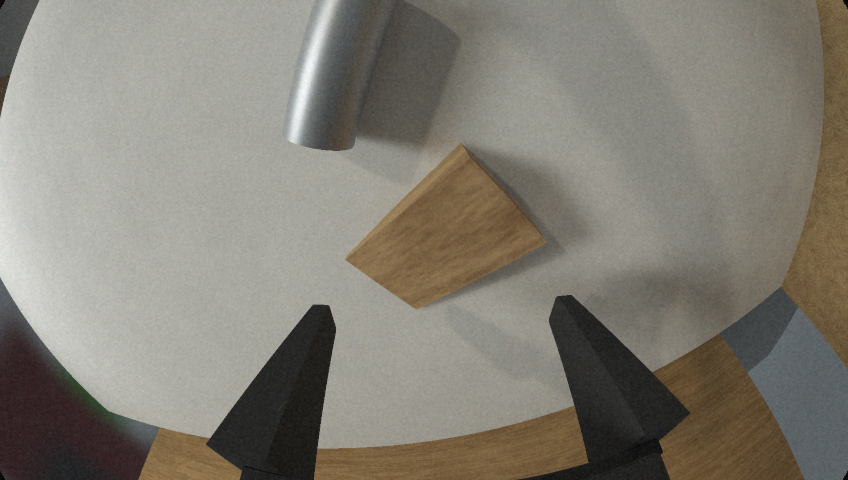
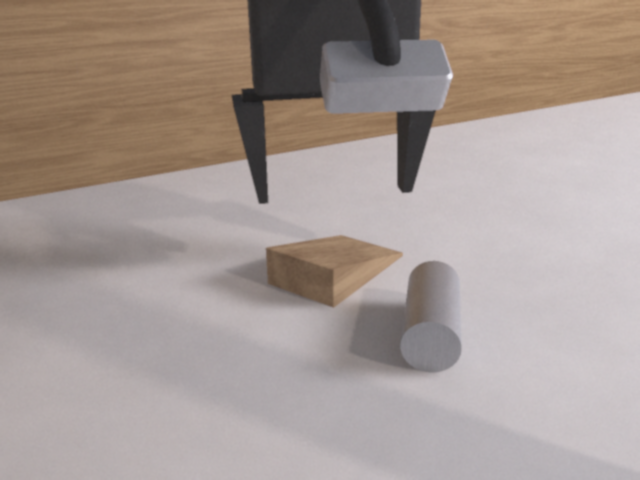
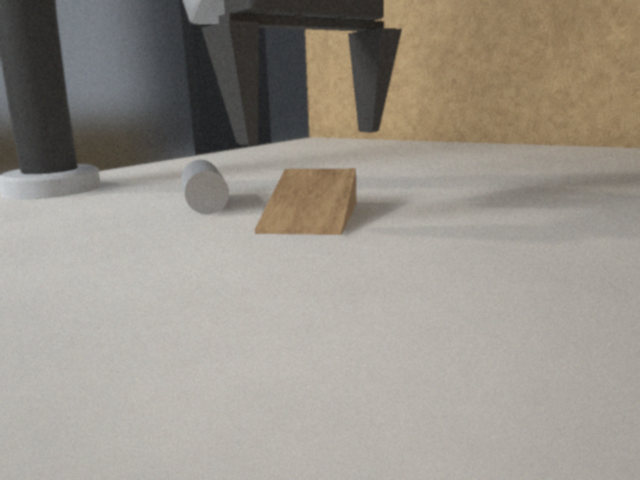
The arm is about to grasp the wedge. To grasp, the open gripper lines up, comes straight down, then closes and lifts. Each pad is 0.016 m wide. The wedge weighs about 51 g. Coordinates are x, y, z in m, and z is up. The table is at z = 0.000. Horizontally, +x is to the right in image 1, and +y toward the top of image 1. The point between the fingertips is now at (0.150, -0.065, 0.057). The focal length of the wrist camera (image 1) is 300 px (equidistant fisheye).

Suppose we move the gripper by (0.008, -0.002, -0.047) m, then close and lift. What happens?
It slips out of the fingers as they lift.
